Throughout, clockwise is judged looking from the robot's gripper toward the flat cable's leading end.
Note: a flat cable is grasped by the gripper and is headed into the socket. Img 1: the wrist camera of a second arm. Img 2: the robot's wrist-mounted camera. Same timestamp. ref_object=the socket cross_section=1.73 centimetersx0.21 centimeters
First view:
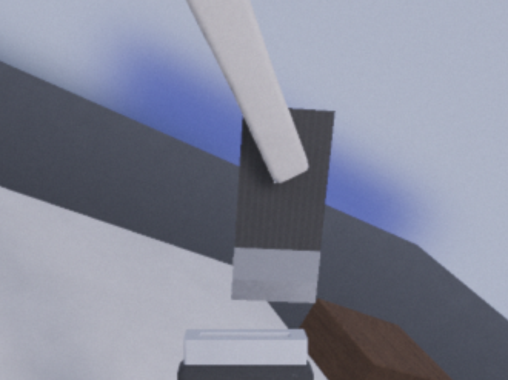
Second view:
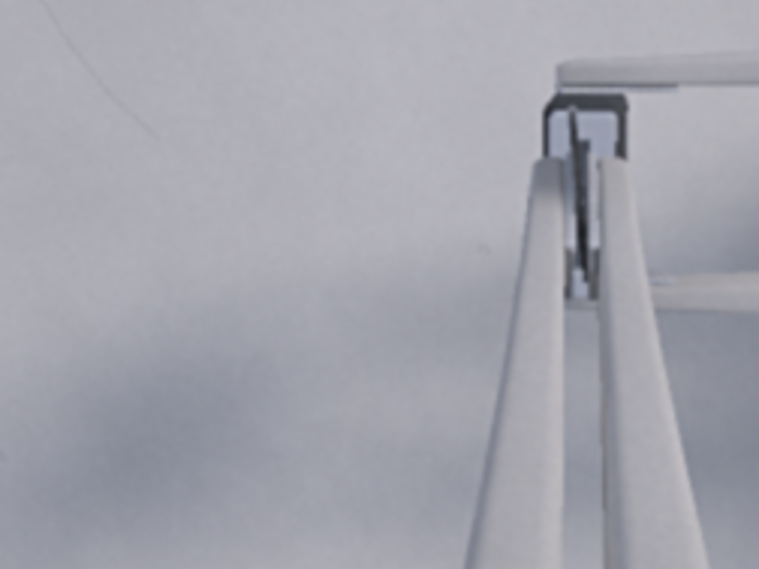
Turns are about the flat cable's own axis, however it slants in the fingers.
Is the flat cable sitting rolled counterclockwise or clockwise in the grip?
Counterclockwise
